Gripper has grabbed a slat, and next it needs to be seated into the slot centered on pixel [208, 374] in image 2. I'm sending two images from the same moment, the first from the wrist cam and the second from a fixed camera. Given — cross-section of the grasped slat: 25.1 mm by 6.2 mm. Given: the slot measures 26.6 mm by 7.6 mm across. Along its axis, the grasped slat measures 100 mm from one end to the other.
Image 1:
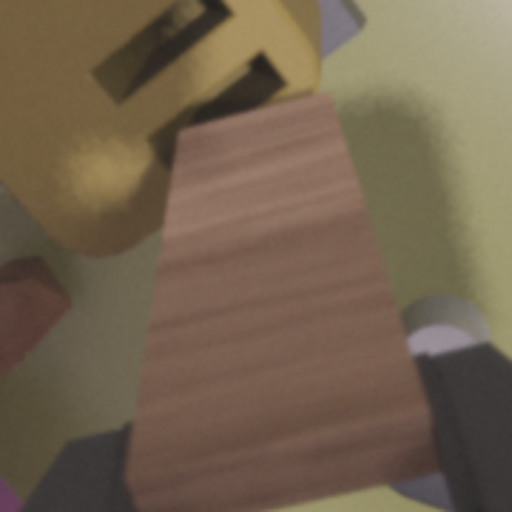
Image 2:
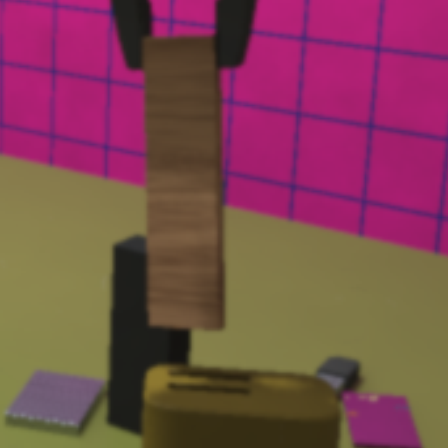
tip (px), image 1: [258, 128]
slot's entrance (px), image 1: [215, 113]
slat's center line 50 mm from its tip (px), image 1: [267, 245]
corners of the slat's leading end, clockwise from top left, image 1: [179, 130], [329, 90], [337, 126], [189, 165]
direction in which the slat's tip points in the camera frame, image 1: [0.00, -0.42, 0.91]
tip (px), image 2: [186, 326]
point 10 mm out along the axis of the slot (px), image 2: [210, 346]
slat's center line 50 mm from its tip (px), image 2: [184, 182]
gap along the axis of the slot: 16 mm
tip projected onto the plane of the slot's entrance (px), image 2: [184, 370]
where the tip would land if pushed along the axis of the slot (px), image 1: [263, 102]
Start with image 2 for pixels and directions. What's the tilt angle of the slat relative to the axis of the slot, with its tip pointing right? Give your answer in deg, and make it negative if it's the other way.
3.9
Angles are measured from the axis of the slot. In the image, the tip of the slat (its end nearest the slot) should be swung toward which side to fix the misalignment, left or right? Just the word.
left
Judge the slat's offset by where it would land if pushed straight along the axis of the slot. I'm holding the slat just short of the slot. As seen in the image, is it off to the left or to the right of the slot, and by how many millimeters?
To the left, 8 mm
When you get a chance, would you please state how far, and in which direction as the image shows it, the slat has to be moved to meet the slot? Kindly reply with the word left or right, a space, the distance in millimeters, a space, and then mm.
right 8 mm
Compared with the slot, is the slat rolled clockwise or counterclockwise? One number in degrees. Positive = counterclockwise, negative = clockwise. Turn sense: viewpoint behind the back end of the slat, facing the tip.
-23.0
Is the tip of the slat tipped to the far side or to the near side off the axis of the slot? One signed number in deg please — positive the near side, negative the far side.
2.1
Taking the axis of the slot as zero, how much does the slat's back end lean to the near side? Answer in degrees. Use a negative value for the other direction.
-2.1
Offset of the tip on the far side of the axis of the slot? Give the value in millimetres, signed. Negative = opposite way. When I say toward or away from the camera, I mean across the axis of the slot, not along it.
3
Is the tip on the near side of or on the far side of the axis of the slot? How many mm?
far side, 3 mm
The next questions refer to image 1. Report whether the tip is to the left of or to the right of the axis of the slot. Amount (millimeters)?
right, 8 mm
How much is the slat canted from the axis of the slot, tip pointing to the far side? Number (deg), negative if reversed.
1.7
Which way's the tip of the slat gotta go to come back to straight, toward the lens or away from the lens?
Toward
